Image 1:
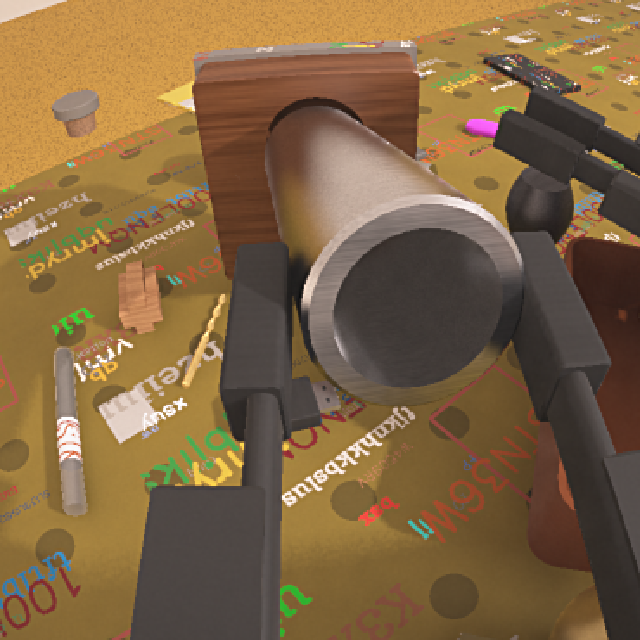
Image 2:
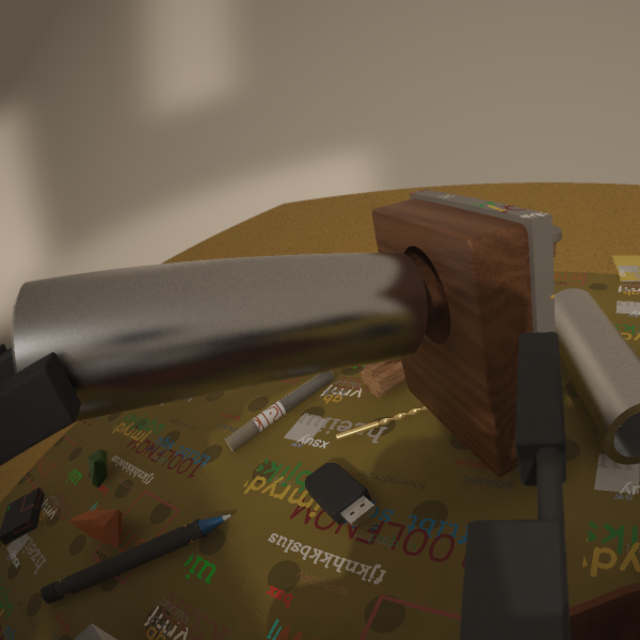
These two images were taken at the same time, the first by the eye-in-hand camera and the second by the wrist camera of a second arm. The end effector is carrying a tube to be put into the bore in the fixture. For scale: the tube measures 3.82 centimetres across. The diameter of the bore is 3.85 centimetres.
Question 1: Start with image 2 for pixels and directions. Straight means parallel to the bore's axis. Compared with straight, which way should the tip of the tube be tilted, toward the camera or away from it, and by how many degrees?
Toward the camera, 14°

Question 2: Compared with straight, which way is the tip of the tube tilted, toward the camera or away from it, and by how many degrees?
Away from the camera, 14°

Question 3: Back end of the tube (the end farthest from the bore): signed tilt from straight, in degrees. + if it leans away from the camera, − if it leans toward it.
-14°

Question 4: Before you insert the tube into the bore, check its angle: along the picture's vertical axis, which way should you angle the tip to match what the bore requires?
Up

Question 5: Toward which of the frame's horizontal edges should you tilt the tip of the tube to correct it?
Toward the top edge
